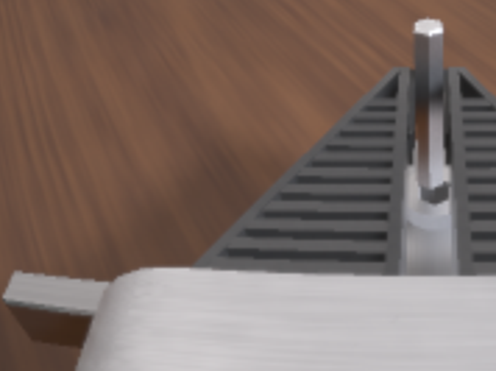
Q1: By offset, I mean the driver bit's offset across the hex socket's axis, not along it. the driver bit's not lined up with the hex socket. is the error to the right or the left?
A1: to the left

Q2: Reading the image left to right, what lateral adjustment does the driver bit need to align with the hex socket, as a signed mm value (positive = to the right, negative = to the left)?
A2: +1.0 mm

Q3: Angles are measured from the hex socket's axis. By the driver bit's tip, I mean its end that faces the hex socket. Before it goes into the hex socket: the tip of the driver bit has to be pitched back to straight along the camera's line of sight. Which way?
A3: Away from the lens

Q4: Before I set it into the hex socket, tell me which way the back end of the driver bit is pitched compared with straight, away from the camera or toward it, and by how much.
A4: Away from the camera by 4°

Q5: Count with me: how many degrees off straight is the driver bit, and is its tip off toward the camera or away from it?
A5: 4 degrees, toward the camera.
